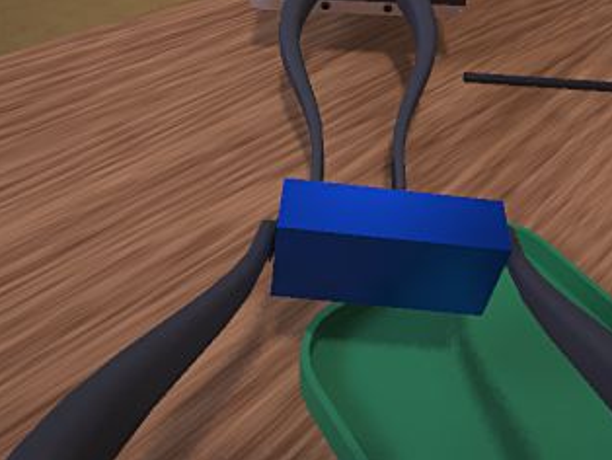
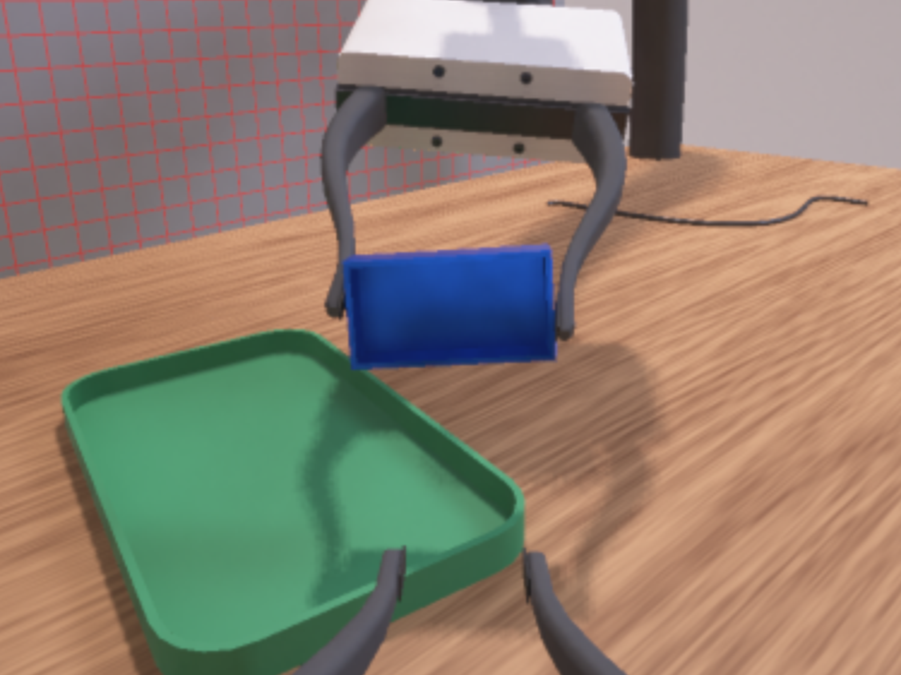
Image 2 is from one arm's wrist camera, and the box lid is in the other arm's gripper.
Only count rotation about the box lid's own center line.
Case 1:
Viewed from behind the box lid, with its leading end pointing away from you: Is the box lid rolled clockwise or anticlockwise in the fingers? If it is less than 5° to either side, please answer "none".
clockwise

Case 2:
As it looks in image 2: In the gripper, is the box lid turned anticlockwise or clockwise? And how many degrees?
9° anticlockwise
